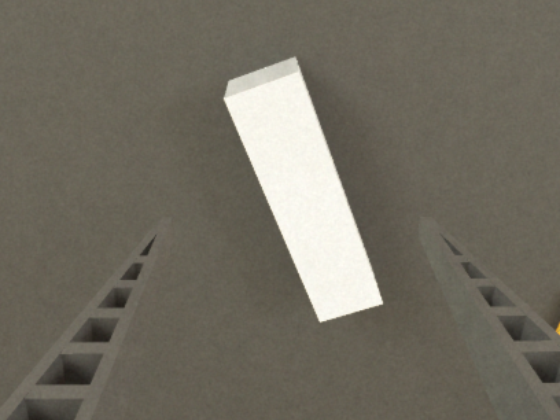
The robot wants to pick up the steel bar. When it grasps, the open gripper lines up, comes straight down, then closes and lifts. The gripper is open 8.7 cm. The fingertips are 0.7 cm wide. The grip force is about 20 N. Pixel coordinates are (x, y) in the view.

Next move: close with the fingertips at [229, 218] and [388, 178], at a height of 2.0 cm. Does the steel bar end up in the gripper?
Yes
